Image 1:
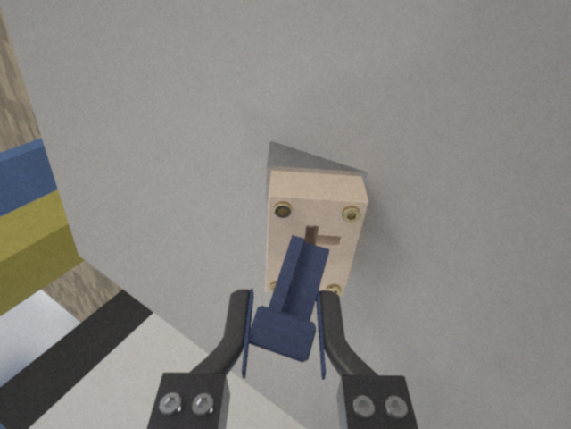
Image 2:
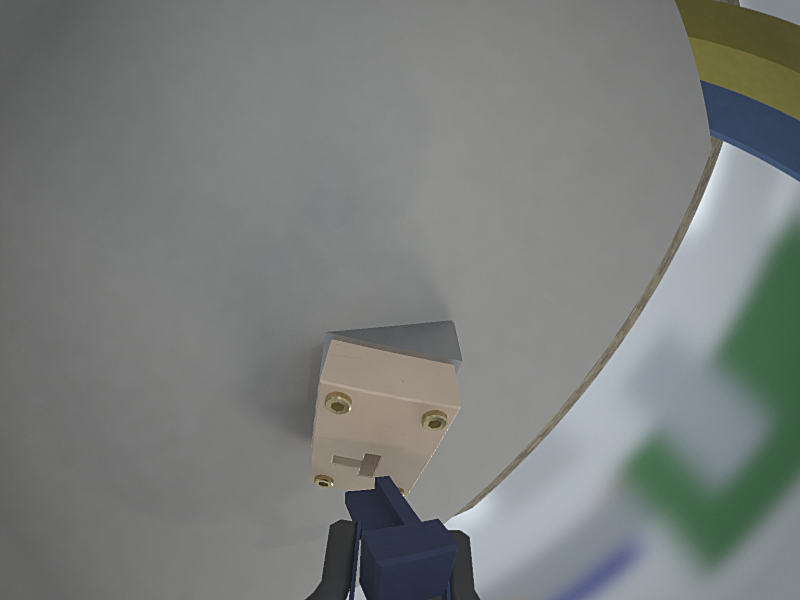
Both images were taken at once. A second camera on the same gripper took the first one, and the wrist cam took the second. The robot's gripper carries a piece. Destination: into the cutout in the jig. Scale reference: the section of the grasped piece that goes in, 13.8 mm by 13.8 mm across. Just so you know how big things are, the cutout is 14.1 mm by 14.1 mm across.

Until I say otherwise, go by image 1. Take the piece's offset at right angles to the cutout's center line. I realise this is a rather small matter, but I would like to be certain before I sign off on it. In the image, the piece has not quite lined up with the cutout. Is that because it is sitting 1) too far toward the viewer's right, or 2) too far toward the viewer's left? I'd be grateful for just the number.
2
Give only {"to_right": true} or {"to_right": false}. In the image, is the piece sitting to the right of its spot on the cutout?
{"to_right": false}
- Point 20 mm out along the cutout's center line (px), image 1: (325, 279)
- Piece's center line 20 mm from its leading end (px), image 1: (295, 298)
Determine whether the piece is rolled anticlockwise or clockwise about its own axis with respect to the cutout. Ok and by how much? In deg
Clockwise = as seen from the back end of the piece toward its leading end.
4° anticlockwise
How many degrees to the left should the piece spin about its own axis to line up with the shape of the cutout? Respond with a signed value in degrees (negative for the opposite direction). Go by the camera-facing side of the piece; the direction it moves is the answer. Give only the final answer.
-4
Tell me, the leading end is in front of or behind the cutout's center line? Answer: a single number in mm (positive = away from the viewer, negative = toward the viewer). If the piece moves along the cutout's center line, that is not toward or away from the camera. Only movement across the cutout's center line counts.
-5.5
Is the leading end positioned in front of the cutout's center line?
Yes
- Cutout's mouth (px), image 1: (322, 240)
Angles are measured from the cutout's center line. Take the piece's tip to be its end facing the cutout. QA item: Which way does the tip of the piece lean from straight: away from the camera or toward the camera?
The tip leans 29° toward the camera.
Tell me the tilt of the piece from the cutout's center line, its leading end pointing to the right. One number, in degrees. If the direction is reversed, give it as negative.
20
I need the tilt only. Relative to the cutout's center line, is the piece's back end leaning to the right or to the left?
Left
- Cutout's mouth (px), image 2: (354, 463)
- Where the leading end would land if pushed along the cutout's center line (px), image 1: (310, 230)
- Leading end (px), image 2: (366, 495)
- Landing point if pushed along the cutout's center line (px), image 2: (368, 473)
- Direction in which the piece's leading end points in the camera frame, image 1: [0.31, -0.89, 0.34]
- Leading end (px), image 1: (311, 245)
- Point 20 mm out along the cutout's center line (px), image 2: (348, 520)
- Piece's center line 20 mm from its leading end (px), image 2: (388, 535)
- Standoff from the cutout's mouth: 8.3 mm
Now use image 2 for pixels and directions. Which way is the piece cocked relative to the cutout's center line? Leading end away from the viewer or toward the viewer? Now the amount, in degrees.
30° away
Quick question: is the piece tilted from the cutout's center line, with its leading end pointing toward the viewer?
No
